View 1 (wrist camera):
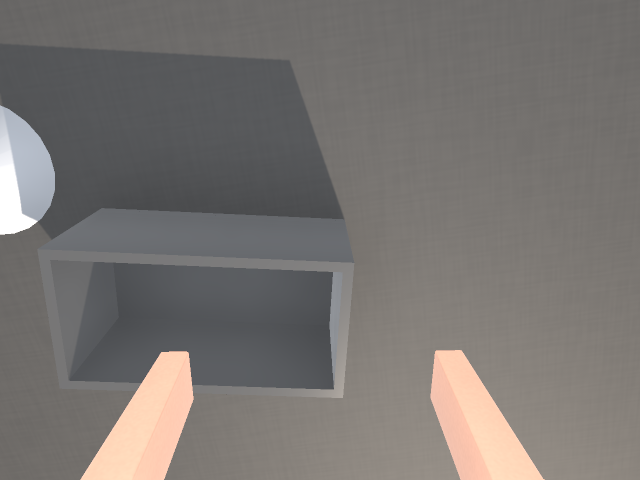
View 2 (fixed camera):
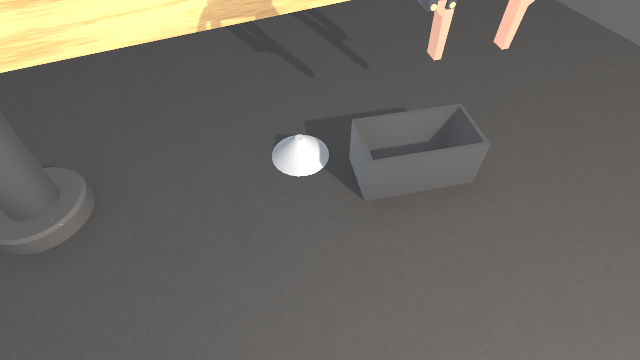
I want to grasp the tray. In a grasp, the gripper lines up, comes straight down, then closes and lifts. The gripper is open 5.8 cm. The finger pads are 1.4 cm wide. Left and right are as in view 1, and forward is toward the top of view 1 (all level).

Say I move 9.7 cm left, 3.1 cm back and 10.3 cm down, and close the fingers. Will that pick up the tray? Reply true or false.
true

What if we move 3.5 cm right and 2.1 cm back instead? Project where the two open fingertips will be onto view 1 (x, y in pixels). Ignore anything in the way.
[335, 444] and [560, 442]

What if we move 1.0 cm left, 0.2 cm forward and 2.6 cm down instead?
[176, 316] and [376, 315]
